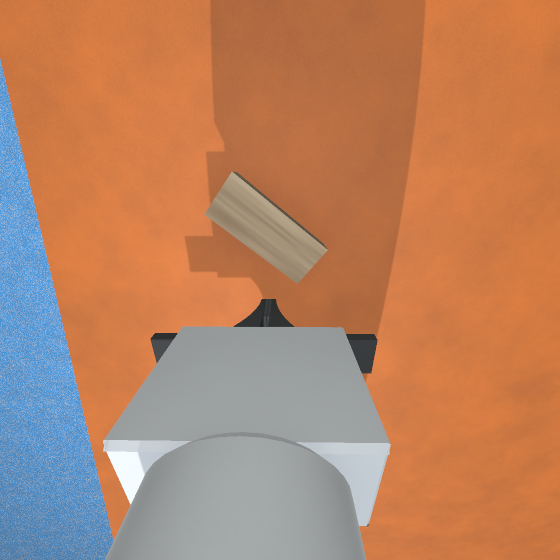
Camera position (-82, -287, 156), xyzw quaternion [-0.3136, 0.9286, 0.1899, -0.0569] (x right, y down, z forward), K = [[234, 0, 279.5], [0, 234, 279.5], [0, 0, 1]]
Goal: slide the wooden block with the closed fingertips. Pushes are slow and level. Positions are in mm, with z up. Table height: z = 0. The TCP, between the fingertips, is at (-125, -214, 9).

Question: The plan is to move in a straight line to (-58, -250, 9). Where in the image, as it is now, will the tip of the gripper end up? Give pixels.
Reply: (215, 207)

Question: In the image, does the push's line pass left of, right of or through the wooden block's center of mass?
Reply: Left of it

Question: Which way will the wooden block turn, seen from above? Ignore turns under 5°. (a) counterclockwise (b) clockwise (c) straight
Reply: b
